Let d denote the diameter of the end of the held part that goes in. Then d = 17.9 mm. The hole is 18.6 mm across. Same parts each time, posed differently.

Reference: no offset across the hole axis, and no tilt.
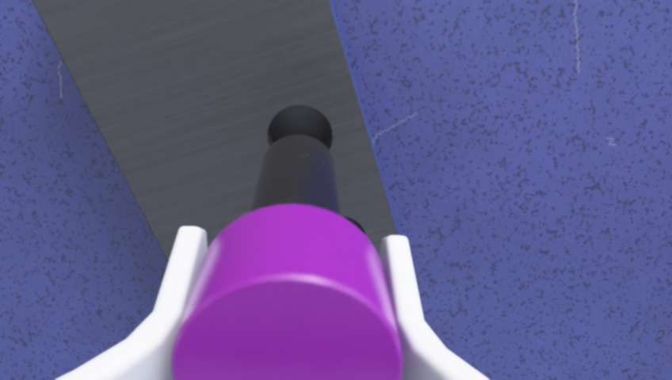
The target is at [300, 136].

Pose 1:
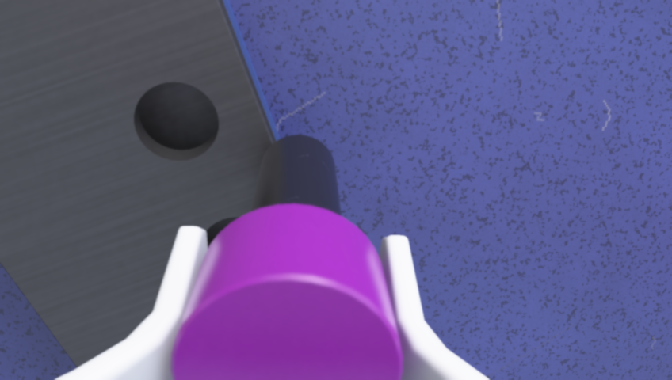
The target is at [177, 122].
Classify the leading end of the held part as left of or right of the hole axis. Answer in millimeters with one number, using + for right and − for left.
27.2
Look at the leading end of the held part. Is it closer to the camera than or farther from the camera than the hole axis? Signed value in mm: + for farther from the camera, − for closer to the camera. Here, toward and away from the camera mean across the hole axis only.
11.9
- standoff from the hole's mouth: 3.6 mm

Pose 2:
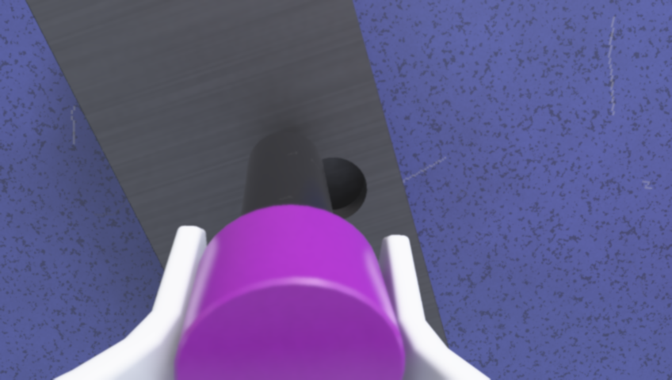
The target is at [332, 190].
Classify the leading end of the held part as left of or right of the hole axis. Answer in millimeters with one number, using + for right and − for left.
-11.7
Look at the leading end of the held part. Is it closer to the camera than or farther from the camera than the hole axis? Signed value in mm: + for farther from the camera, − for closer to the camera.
-11.3
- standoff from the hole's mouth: 11.6 mm

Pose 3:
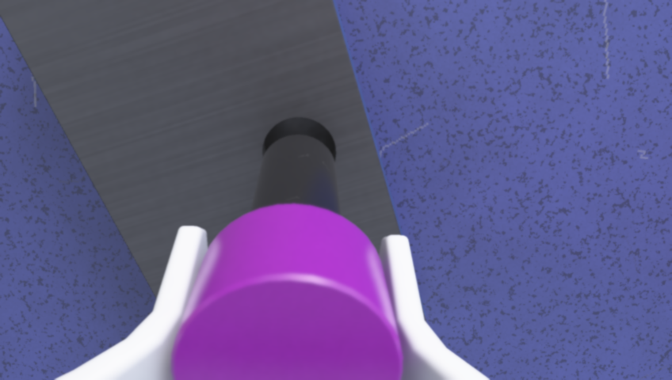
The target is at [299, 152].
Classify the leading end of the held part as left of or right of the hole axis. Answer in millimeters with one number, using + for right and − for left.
0.0
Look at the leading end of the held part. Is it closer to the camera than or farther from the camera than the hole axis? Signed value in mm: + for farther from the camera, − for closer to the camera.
1.8
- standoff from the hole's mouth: 7.2 mm

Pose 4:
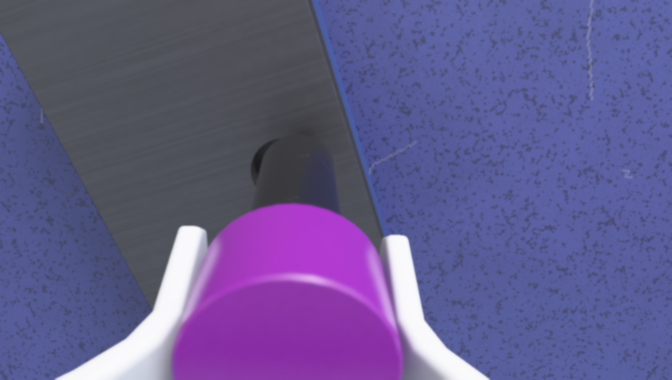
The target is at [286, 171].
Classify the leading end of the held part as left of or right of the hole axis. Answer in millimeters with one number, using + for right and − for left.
3.0
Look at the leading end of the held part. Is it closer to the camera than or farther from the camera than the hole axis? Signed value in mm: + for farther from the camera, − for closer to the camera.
-5.4
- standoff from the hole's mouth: 11.3 mm

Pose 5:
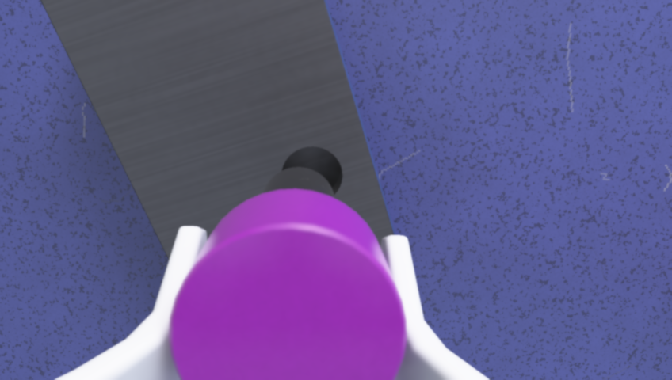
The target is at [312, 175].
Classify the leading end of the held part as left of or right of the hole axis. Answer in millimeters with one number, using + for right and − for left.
-3.6
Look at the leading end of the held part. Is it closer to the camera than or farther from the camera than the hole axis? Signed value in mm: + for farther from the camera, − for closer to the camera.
-4.2
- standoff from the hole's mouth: 31.1 mm

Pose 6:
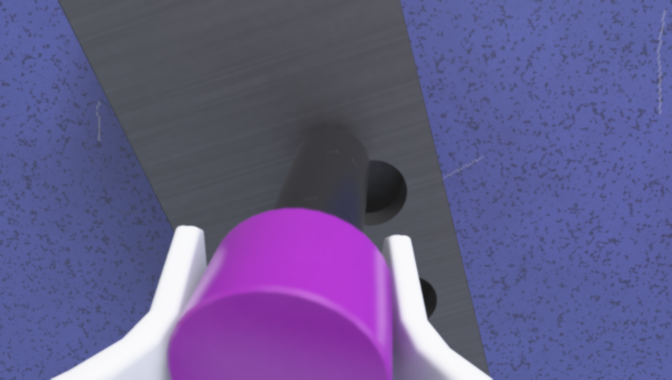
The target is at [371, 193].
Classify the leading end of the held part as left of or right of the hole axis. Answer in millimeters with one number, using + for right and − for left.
-8.2
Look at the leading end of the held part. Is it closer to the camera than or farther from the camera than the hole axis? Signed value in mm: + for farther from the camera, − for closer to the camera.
-12.6
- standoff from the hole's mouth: 5.8 mm
